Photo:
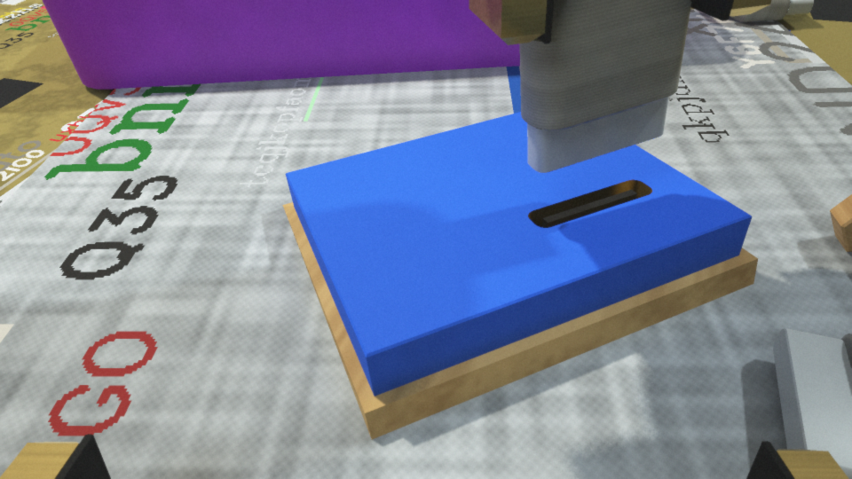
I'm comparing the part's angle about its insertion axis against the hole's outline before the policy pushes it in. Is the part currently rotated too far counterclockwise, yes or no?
No.

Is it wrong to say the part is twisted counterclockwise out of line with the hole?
Yes

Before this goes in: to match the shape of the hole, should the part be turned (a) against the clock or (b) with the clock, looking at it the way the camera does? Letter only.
a

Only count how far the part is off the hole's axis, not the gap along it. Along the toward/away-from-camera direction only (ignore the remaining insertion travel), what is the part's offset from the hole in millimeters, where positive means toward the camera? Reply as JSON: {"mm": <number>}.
{"mm": 2.2}

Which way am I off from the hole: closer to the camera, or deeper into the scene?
Closer to the camera.

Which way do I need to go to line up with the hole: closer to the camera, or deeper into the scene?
Deeper into the scene.

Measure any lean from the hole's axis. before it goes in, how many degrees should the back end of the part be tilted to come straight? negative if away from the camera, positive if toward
-2°

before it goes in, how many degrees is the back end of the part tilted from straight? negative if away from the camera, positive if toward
+2°

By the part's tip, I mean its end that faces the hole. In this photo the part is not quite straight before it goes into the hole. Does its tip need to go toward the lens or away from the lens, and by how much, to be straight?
Toward the lens, 2°

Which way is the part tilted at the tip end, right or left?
Right

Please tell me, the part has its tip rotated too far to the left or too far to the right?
Too far to the right.

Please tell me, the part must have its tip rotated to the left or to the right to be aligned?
To the left.
